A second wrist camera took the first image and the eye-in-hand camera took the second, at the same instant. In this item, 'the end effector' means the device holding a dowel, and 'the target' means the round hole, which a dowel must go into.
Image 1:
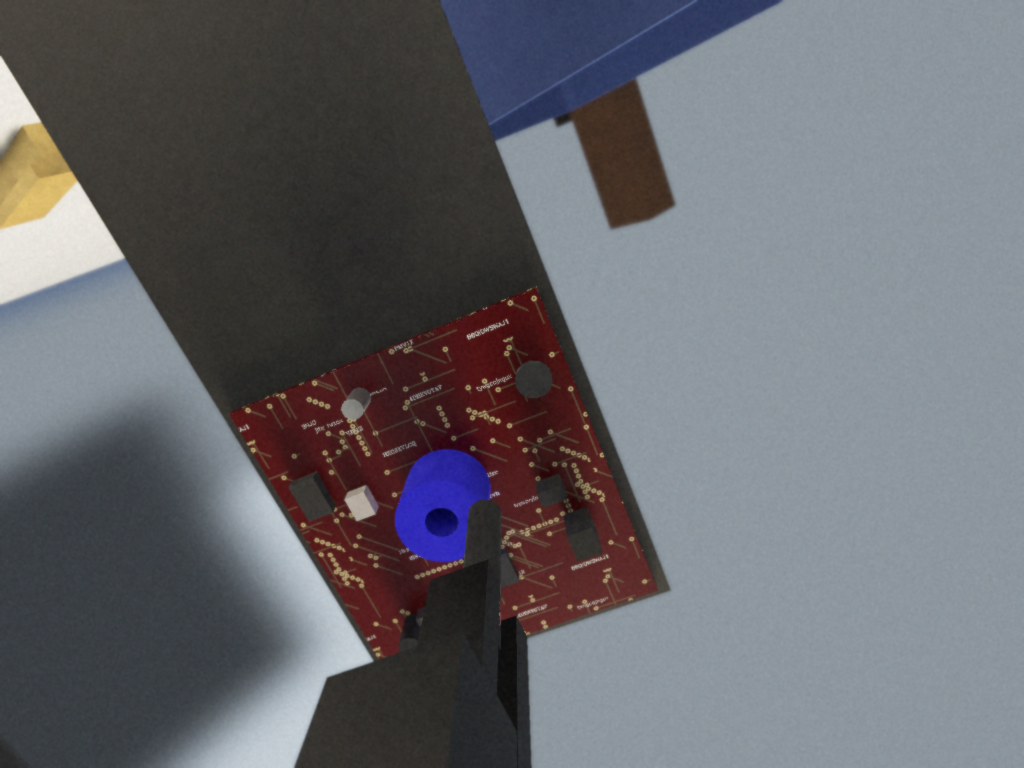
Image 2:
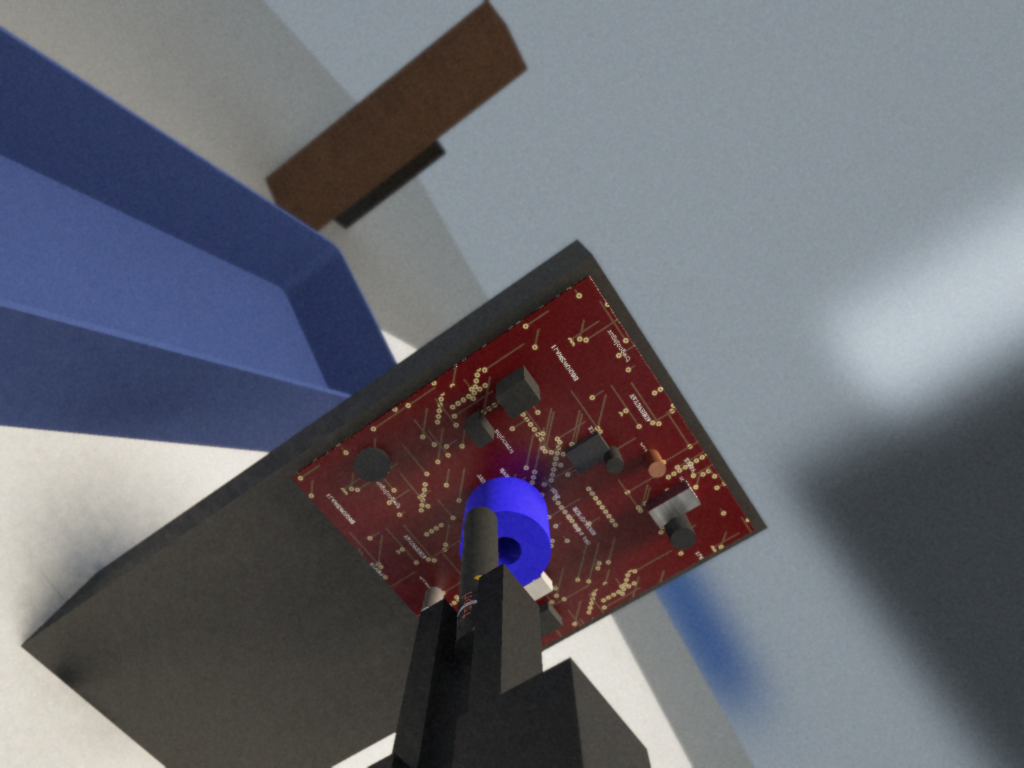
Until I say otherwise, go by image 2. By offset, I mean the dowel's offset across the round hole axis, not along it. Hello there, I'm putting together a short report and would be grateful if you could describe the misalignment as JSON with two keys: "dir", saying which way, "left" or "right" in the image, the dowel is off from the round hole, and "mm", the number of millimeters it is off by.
{"dir": "left", "mm": 5.2}
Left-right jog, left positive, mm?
-5.2 mm
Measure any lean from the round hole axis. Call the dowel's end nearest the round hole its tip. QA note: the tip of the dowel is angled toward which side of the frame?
Left
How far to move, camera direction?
7.7 mm away from the camera.
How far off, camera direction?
7.7 mm too close to the camera.
